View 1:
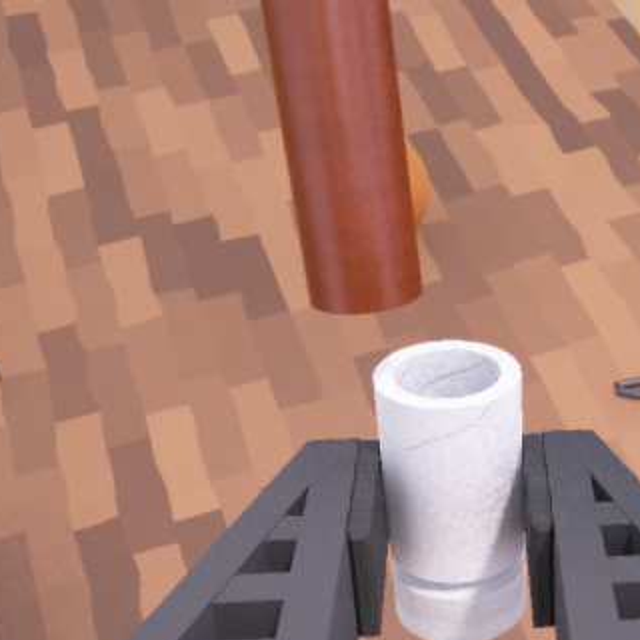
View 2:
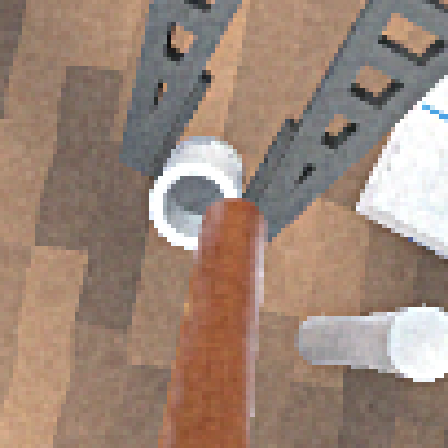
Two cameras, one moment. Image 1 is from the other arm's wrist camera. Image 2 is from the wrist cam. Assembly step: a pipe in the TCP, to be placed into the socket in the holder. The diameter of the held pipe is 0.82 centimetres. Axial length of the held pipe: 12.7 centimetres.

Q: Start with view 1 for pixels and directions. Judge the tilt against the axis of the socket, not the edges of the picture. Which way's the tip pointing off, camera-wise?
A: Toward the camera.

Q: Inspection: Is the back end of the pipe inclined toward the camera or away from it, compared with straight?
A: The back end is inclined 5° away from the camera.

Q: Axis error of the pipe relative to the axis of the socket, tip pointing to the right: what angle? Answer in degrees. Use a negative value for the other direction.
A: 3

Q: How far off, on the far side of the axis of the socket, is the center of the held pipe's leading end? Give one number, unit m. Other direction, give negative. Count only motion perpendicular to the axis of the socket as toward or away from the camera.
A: -0.001

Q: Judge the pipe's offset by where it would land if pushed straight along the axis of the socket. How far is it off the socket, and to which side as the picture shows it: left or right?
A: 5 mm to the left

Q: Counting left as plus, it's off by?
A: 5 mm
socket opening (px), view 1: [447, 373]
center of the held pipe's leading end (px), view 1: [366, 295]
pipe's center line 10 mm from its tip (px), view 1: [346, 156]
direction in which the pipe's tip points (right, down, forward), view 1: [0.05, 0.88, 0.48]
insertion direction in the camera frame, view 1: [-0.01, 0.84, 0.55]
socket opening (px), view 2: [194, 205]
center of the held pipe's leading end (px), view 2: [233, 229]
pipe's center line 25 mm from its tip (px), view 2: [224, 296]
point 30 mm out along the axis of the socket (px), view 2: [177, 257]
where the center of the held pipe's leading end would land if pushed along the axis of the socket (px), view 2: [235, 217]
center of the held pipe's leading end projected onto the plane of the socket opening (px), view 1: [375, 383]

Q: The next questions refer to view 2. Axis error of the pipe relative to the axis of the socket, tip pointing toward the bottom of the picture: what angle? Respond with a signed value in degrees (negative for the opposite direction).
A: -6
